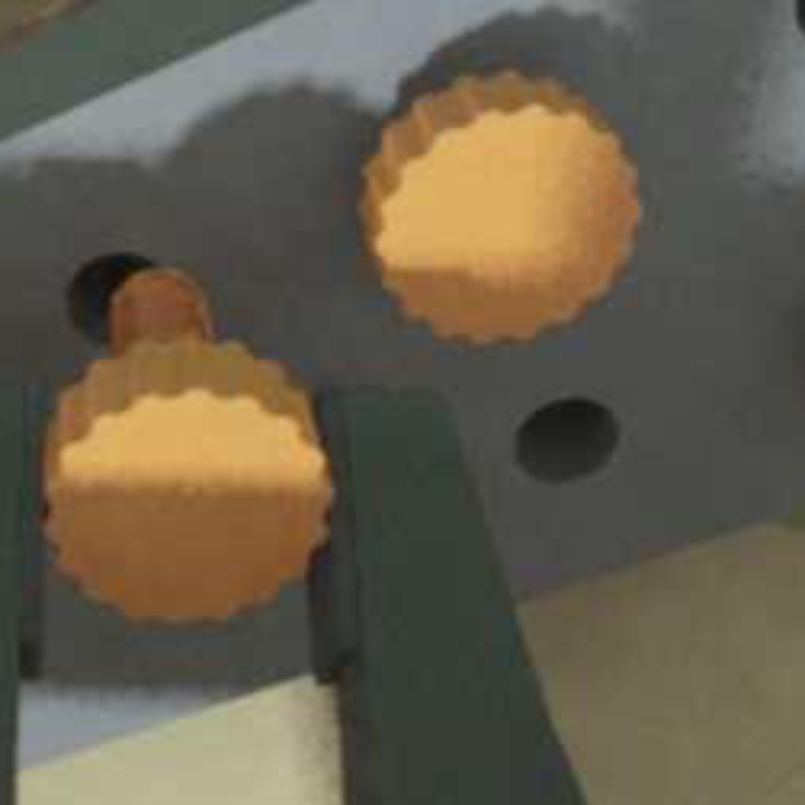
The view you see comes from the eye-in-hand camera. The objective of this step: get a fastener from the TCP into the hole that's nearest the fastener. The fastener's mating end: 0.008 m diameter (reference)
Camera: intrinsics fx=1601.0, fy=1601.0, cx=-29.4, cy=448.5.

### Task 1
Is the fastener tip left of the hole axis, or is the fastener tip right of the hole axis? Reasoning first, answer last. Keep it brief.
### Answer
Tip at (157, 310), hole at (118, 301)
Gap along the axis ≈ 7.1 mm
Pushed straight in, it lands at (152, 270)
Its miss has a component of 36.8 px right
Scale that way ≈ 11.79 px/mm
Offset = 36.8 / 11.79 = 3.1 mm
Answer: right
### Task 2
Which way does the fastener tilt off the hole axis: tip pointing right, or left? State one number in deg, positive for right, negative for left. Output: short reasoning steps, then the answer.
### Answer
Tip at (157, 310)
20 mm back along its center line: (177, 446)
If it were straight, that would be at (177, 446)
The difference has a component of 0.0 px right
At about 14.25 px/mm, that's 0.0 / 14.25 = 0.0 mm
Its tail end leans asin(0.0 / 20) = 0° that way
Answer: 0
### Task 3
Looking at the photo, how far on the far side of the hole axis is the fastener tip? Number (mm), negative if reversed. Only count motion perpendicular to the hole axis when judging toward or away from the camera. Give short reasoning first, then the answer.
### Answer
Tip at (157, 310), hole at (118, 301)
Gap along the axis ≈ 7.1 mm
Pushed straight in, it lands at (152, 270)
Its miss has a component of 25.9 px closer to the camera
Scale that way ≈ 10.39 px/mm
Offset = 25.9 / 10.39 = 2.5 mm
Answer: -2.5
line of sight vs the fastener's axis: 29°
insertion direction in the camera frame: [0.03, -0.55, 0.83]
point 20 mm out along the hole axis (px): (131, 426)
